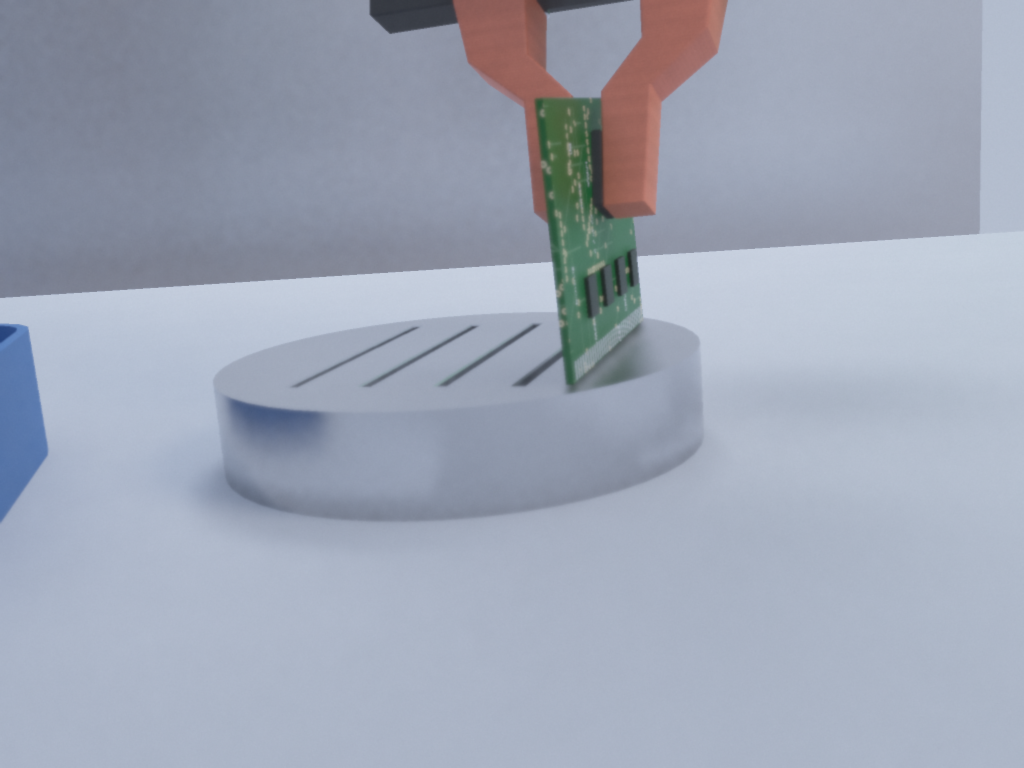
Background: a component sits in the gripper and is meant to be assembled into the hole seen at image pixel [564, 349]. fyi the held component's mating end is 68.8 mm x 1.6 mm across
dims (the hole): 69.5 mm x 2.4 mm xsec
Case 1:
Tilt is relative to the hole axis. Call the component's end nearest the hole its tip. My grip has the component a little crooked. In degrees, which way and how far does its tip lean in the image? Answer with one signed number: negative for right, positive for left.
-3°
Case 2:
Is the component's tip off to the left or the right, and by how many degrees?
The right, 3°
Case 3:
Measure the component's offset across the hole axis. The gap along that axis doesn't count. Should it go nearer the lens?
No
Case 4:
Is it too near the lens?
Yes
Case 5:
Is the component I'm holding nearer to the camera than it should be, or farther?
It's nearer than it should be.
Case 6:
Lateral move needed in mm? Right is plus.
-9.8 mm
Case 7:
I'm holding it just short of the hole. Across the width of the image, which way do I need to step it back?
To the left.
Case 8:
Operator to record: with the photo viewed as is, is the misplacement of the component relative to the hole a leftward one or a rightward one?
Rightward
